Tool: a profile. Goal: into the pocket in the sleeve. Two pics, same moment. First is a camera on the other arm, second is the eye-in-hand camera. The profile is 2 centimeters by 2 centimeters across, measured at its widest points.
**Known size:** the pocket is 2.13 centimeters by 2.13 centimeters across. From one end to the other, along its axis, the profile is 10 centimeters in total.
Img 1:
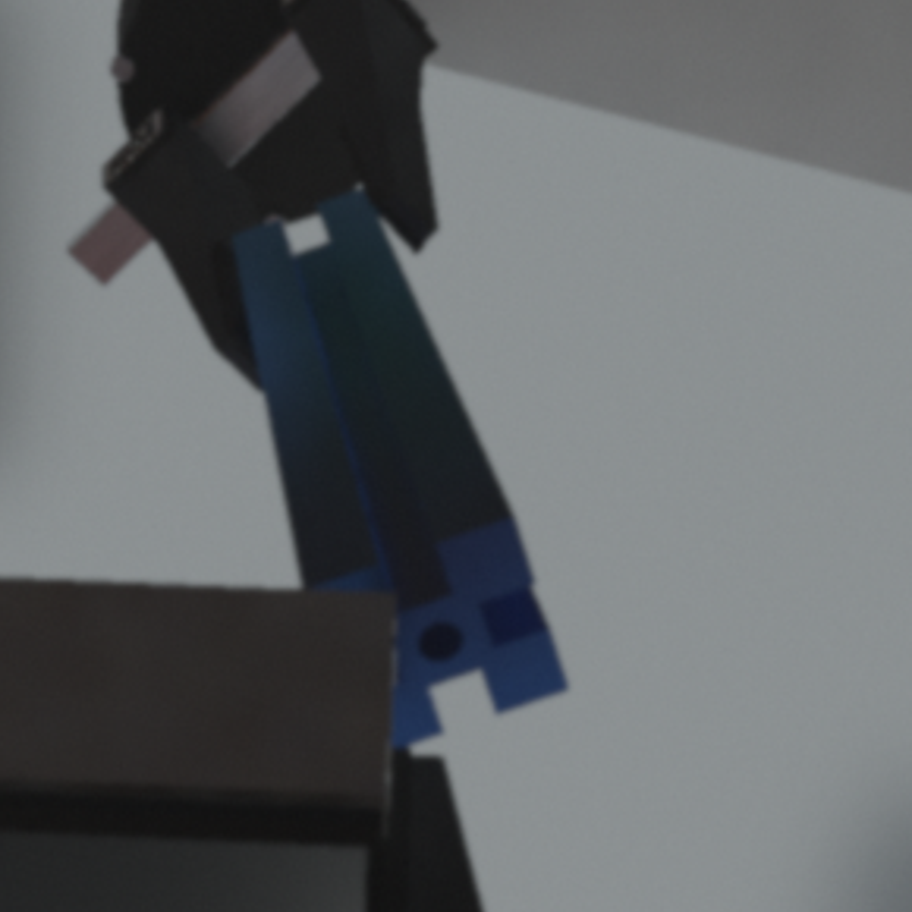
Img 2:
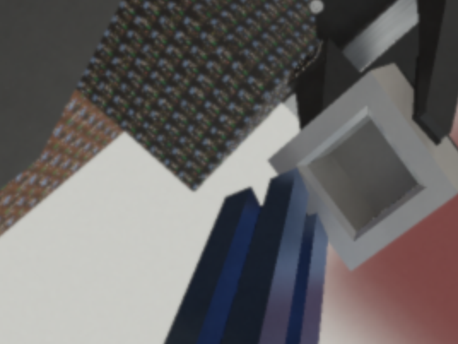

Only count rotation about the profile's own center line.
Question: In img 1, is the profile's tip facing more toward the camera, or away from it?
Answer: toward
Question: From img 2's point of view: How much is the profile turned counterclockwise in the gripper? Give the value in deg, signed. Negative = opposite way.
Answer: 23.6
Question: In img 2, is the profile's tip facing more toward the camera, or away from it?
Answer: away
